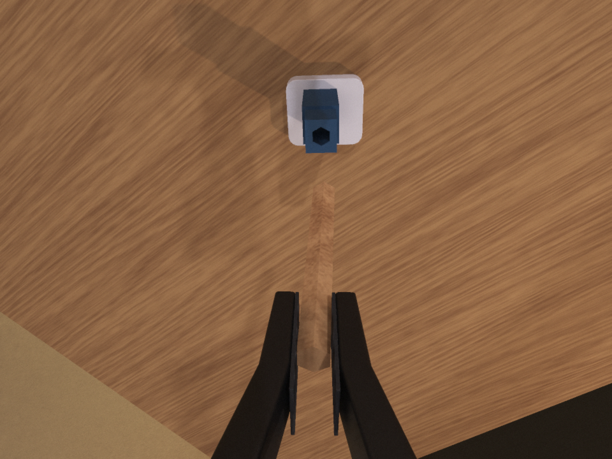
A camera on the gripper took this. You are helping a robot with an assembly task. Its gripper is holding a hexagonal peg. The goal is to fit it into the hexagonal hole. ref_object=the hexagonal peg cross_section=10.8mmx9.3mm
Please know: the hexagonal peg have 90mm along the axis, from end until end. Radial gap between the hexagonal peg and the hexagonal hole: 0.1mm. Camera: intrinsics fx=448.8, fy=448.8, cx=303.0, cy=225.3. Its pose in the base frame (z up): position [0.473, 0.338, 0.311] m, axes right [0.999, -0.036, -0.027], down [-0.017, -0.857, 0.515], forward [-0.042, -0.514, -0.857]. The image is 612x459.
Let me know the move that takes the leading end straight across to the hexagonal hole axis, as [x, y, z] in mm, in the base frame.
[-0.8, 2.9, 0.0]

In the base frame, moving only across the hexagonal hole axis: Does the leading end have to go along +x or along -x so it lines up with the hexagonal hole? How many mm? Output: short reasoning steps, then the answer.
Move right ≈ -0.8 mm, along [1.00, 0.01, 0.00]
Move to the far side ≈ -2.9 mm, along [0.01, -1.00, 0.00]
x: -0.8 × 1.0 + -2.9 × 0.01 = -0.8 mm
Answer: 0.8 mm -x

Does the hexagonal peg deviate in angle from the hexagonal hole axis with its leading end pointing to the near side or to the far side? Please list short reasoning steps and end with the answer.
If it were straight, the hexagonal peg would be seen about 27° from end-on
It's seen about 31° from end-on
Its rear end leans 31 - 27 = 4° to the far side, so its leading end points to the near side
Answer: Near side

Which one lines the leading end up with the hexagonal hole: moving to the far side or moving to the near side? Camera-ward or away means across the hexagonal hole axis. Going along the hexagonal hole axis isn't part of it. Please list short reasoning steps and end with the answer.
Leading end at (323, 192), hexagonal hole at (321, 136)
Gap along the axis ≈ 63.6 mm
Pushed straight in, it lands at (322, 141)
Its miss has a component of 4.9 px to the far side
Scale that way ≈ 1.71 px/mm
Offset = 4.9 / 1.71 = 2.9 mm
Answer: Near side

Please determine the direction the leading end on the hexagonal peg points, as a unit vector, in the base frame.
[0.05, 0.07, -1.00]

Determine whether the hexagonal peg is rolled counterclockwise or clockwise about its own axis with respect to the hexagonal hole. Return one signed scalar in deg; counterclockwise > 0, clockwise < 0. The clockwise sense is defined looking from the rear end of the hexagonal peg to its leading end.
-2

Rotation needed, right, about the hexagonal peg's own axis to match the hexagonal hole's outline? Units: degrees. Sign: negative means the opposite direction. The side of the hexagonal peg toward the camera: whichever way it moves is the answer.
-2

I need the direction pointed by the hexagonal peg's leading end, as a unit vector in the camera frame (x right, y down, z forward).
[0.07, -0.57, 0.82]

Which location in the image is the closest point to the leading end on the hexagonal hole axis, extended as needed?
(322, 186)
